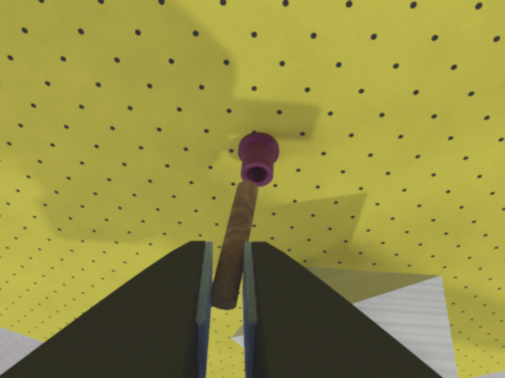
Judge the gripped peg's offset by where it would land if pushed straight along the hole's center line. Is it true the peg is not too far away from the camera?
Yes
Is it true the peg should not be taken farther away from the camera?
No
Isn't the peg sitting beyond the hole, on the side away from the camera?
No
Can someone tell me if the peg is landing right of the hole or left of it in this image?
It's landing left of it.
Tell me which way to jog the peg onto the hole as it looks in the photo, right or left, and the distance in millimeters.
Right, 2.8 millimeters
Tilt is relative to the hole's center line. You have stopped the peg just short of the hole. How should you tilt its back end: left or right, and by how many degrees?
Right, 5.1°
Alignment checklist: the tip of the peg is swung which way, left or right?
right
